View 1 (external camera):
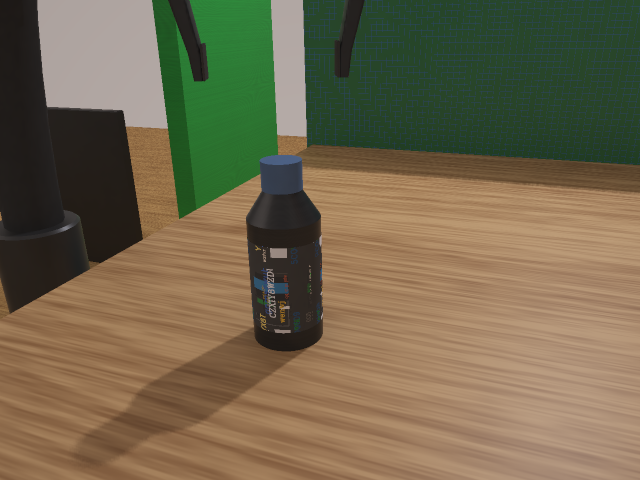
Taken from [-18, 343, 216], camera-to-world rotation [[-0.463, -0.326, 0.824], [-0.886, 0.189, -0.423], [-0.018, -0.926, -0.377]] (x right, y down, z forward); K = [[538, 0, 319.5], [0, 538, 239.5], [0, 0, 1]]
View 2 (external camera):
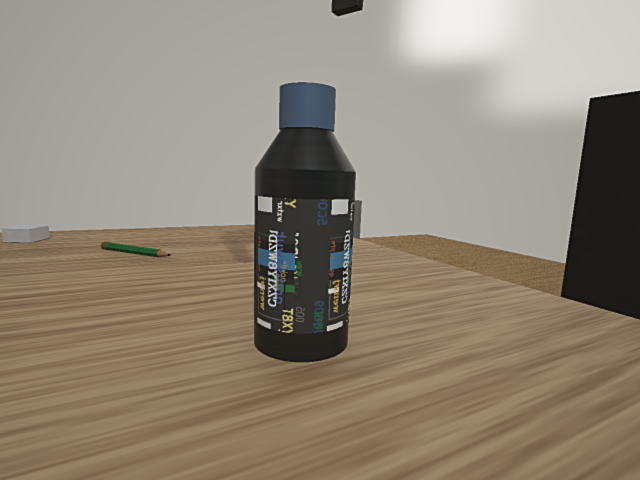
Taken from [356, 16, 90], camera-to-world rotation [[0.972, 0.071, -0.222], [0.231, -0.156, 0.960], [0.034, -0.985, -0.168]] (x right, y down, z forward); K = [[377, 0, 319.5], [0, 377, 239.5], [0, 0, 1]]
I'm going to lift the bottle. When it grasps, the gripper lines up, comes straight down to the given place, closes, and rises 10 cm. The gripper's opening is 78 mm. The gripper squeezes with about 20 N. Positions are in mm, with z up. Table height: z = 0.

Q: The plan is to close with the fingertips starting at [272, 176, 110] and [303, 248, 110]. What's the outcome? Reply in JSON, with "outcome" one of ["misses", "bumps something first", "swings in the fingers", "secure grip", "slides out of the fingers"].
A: {"outcome": "slides out of the fingers"}
